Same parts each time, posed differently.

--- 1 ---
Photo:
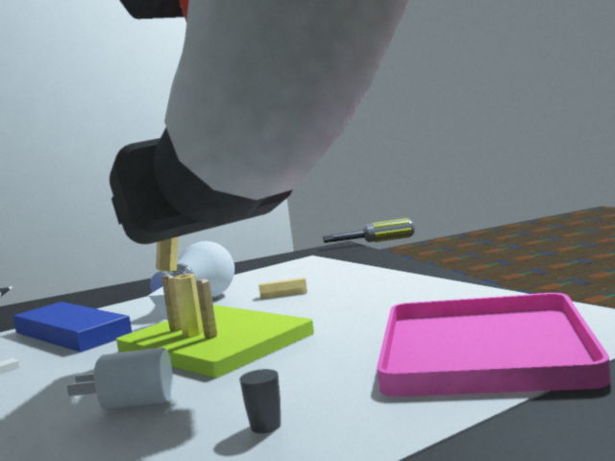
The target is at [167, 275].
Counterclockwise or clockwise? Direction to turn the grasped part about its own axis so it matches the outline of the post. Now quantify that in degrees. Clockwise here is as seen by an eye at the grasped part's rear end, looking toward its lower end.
16° counterclockwise

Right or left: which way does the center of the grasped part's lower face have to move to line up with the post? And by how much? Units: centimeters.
0.0 cm
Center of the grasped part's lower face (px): [166, 269]

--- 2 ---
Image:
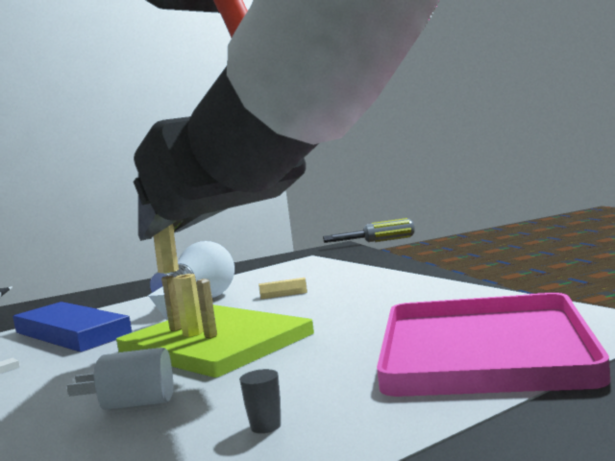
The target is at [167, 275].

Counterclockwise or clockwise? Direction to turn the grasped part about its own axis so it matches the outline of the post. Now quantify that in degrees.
1° counterclockwise

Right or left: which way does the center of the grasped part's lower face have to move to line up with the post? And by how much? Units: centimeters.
0.1 cm left
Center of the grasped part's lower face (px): [168, 271]

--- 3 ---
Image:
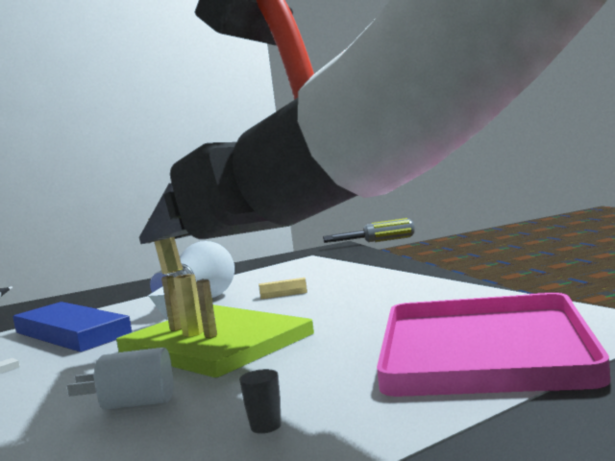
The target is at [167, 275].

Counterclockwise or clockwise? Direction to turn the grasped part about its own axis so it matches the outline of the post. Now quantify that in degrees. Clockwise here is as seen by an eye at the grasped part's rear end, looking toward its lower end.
0°

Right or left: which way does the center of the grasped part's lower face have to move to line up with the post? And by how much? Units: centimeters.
0.4 cm left
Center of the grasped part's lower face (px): [172, 271]

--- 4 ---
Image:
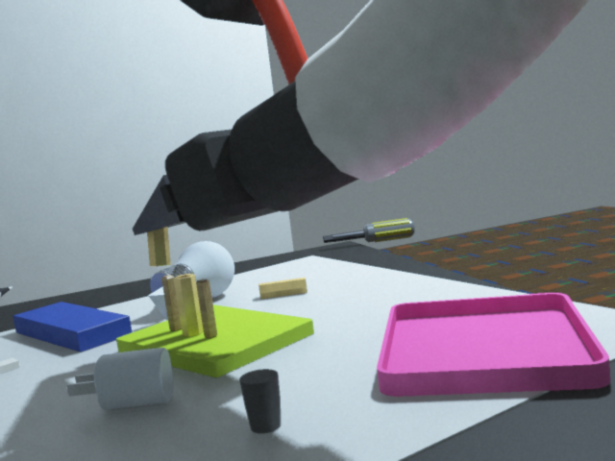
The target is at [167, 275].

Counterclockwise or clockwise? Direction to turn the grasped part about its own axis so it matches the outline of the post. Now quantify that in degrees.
2° clockwise

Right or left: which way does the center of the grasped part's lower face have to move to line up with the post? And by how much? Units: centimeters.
0.3 cm right
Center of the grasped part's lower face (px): [160, 265]

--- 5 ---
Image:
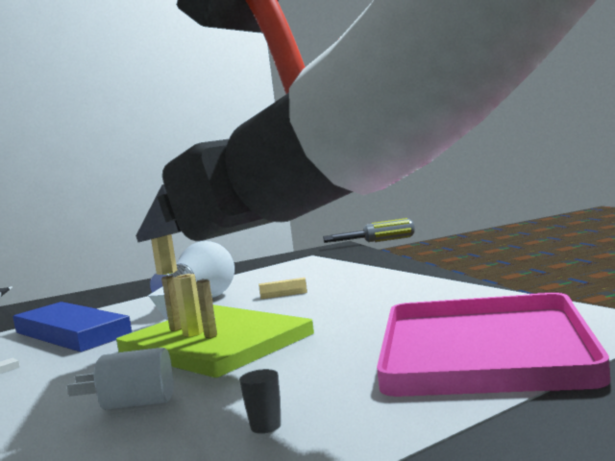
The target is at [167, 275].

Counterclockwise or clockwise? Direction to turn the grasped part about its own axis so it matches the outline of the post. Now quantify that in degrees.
0°

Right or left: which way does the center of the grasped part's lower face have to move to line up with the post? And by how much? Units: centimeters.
0.0 cm
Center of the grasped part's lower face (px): [166, 272]

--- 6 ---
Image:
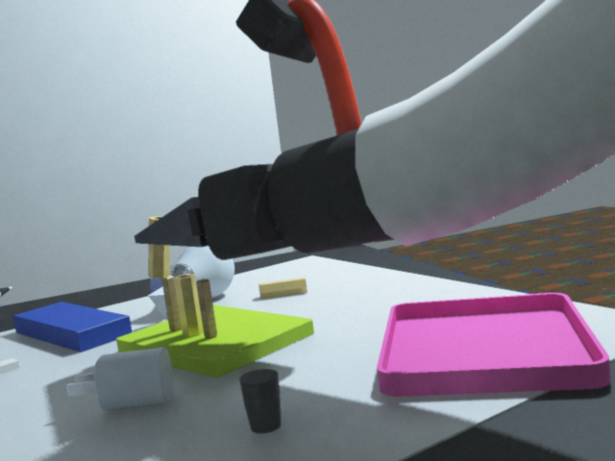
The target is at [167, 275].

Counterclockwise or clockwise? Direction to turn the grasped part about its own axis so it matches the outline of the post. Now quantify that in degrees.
9° counterclockwise

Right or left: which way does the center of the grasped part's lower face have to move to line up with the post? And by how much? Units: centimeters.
0.6 cm right
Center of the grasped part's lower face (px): [158, 276]
